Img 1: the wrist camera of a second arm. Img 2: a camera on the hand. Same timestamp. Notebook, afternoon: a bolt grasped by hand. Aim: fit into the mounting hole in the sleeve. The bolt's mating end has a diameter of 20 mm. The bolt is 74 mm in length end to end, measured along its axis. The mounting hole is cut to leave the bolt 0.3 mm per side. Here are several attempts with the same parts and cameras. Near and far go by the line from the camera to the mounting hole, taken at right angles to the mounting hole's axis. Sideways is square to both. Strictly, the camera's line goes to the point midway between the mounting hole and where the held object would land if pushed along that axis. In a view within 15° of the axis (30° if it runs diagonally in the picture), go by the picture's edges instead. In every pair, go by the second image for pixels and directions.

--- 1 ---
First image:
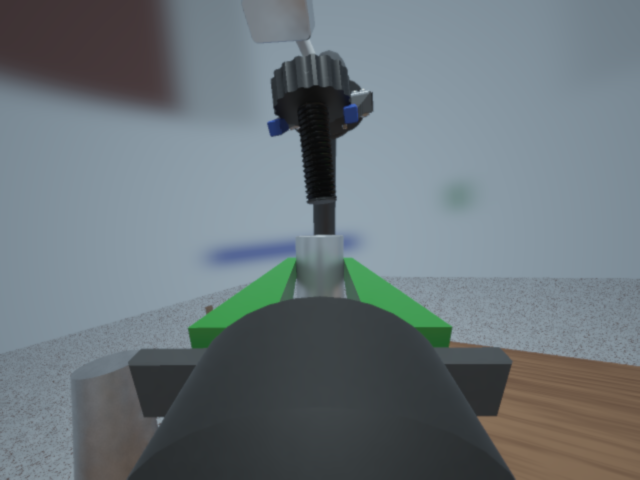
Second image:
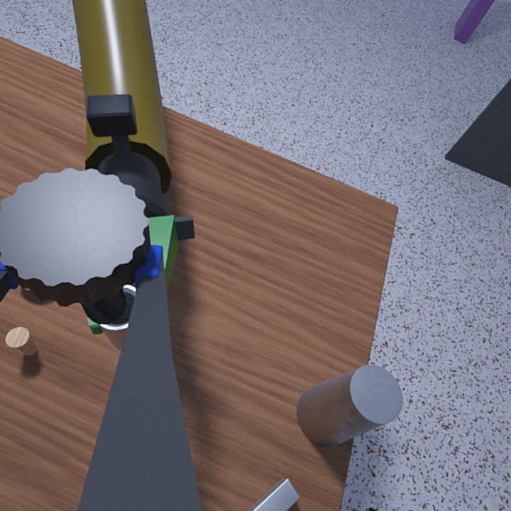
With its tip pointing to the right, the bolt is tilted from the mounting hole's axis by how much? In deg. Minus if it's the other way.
-4
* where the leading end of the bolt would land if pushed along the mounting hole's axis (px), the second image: (115, 321)
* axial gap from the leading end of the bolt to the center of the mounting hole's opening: 20.5 mm

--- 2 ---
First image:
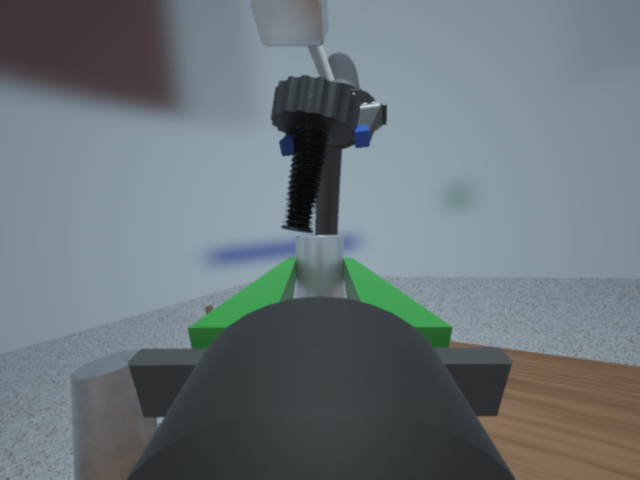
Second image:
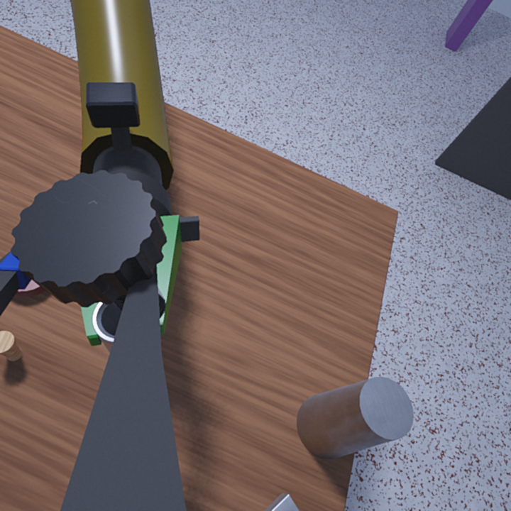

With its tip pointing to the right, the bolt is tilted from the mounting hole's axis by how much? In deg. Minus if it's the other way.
+10
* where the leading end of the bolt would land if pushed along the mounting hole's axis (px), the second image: (147, 310)
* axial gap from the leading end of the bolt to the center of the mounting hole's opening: 3.1 mm

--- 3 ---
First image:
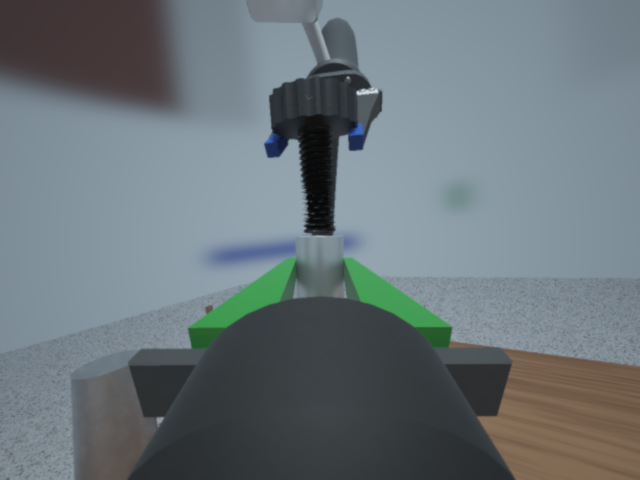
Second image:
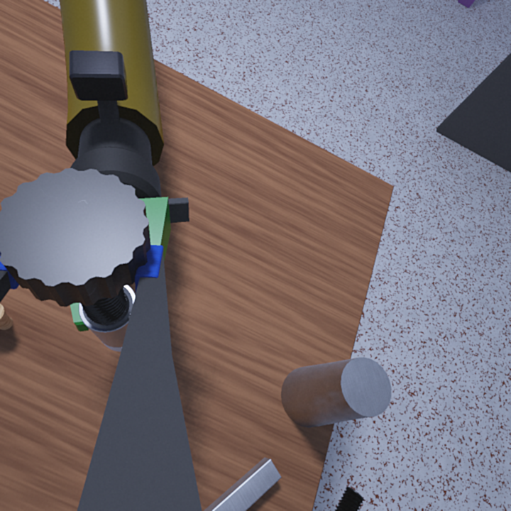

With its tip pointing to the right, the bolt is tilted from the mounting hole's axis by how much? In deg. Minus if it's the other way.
-1
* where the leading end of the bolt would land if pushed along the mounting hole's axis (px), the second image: (107, 308)
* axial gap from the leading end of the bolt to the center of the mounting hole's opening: 2.3 mm

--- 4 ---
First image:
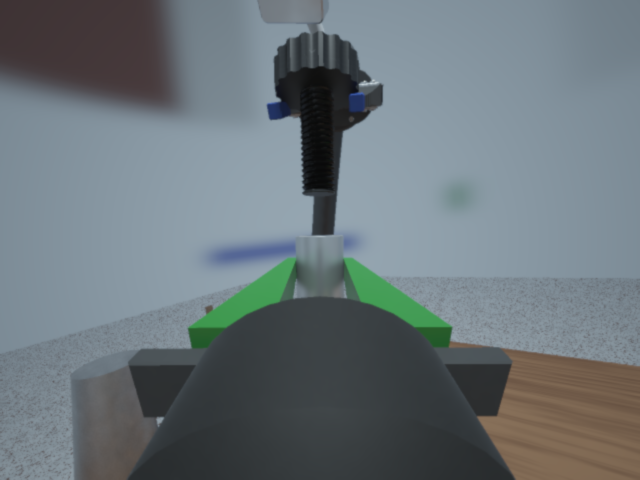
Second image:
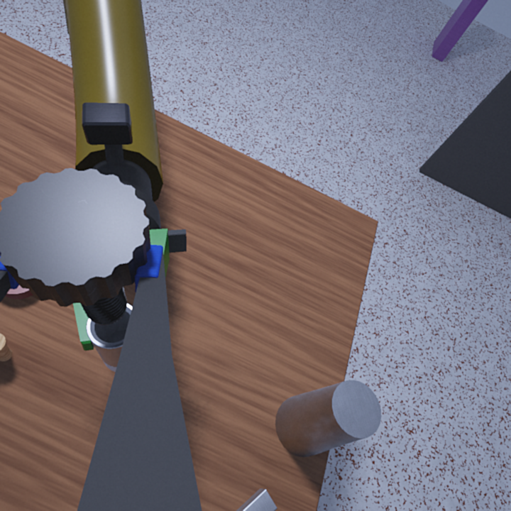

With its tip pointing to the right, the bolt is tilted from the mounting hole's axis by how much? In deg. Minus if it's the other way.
0
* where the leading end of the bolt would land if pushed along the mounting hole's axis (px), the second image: (113, 323)
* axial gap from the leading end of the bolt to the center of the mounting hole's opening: 24.1 mm

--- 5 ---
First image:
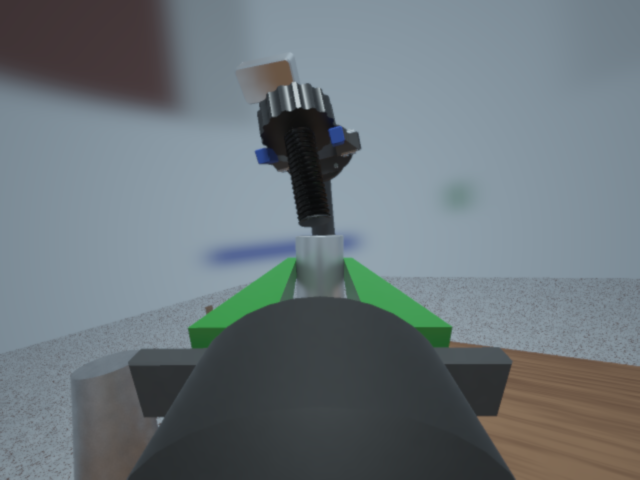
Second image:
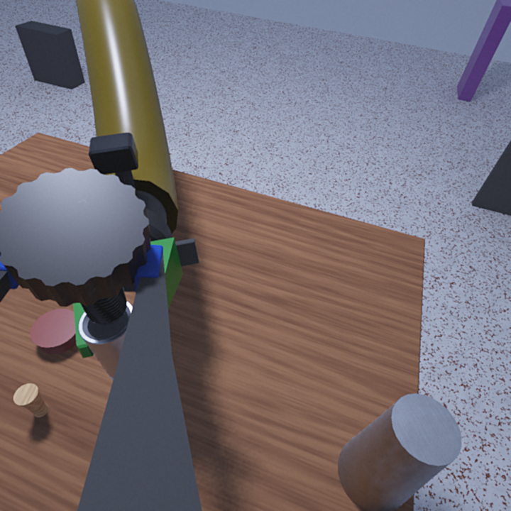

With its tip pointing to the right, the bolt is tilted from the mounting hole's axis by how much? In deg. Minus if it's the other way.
-3
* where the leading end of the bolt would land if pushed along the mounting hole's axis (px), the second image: (111, 315)
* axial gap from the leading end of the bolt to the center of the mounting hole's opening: 7.7 mm
